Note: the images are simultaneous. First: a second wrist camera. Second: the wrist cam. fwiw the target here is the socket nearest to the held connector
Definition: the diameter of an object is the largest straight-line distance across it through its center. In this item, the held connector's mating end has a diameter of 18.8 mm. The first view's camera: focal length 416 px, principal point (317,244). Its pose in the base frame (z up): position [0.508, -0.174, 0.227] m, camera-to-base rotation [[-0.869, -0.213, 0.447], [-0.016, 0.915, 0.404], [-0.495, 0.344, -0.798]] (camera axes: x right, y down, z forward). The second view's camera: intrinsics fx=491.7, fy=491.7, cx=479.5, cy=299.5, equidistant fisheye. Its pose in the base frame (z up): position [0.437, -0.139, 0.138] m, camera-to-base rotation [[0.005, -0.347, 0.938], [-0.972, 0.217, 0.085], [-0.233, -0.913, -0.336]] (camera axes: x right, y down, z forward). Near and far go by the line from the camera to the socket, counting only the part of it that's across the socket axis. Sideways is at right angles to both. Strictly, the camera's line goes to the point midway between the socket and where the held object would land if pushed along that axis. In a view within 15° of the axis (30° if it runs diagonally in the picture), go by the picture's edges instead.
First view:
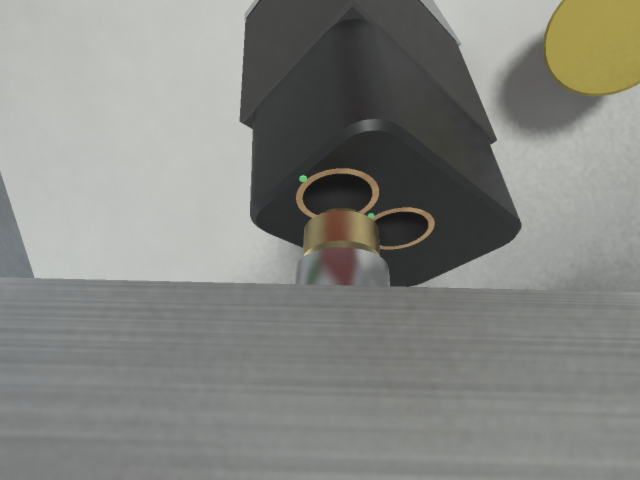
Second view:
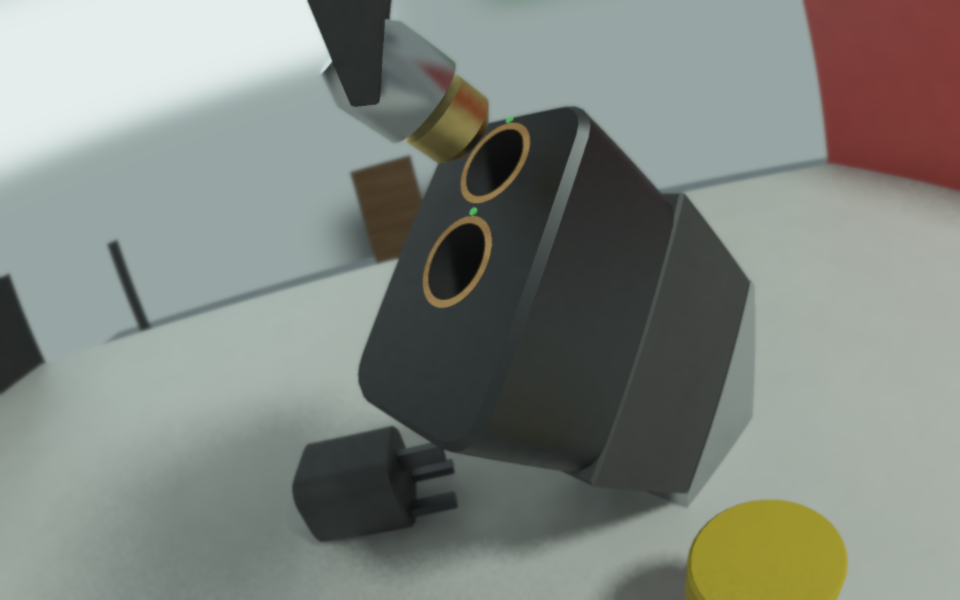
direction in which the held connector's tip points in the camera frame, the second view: [0.72, 0.40, 0.56]
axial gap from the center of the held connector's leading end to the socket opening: 10 mm
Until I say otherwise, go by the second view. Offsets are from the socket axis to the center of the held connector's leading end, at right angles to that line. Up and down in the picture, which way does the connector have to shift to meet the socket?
Down
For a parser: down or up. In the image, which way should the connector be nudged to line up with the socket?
down
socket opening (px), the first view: (337,197)
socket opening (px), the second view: (493,161)
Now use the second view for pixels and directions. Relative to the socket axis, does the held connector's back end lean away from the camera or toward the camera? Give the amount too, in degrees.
away, 5.0°
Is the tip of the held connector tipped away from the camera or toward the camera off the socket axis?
toward
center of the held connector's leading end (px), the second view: (468,135)
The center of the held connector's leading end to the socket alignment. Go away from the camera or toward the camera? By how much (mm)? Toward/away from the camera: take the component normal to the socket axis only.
away, 1 mm
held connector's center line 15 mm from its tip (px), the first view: (341,275)
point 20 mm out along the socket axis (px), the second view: (431,117)
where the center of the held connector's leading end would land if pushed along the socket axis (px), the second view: (498,157)
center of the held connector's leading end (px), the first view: (341,223)
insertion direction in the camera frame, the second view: [0.70, 0.34, 0.63]
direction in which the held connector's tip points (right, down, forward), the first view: [0.03, -0.85, 0.52]
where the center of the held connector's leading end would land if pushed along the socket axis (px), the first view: (337,193)
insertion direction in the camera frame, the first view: [-0.06, -0.84, 0.54]
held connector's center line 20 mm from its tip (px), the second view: (399,85)
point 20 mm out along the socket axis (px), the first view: (344,260)
